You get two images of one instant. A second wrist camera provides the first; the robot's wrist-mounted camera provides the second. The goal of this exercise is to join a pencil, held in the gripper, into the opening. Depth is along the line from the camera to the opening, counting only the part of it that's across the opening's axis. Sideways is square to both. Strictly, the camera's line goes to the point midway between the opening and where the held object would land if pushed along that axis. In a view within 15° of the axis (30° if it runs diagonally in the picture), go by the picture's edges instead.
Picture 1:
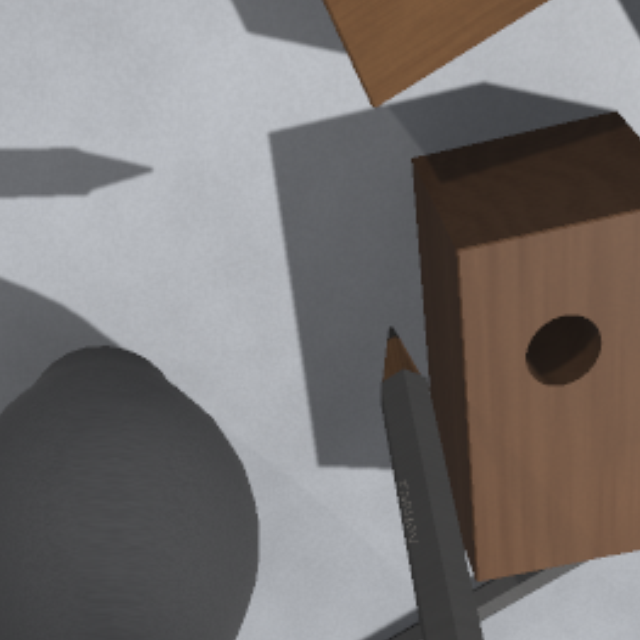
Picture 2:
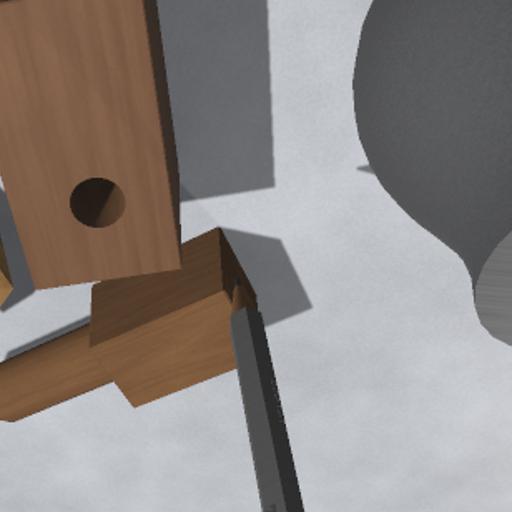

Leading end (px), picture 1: (391, 328)
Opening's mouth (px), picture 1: (563, 351)
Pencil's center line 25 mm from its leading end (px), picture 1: (410, 426)
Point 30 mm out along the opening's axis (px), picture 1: (614, 442)
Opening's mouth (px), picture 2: (97, 203)
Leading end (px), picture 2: (237, 279)
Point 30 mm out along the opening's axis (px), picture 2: (93, 291)
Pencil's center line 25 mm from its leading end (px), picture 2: (250, 345)
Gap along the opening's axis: 11.9 mm
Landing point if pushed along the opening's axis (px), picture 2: (234, 245)
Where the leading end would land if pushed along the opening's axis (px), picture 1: (379, 295)
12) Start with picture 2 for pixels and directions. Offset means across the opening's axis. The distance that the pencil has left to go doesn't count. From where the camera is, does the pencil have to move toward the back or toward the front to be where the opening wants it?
front
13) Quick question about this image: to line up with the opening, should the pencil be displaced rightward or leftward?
It should be displaced leftward.
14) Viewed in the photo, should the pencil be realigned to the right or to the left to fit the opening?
Left
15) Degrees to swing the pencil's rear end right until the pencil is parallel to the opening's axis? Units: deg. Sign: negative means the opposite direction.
-3
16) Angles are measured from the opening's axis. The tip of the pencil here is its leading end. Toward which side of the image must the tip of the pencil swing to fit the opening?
Right
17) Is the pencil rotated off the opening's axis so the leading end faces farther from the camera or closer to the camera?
Farther
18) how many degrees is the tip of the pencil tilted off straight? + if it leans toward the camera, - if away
-6°
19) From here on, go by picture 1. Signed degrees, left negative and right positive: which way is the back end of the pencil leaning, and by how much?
-5°
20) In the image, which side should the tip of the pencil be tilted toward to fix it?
Left
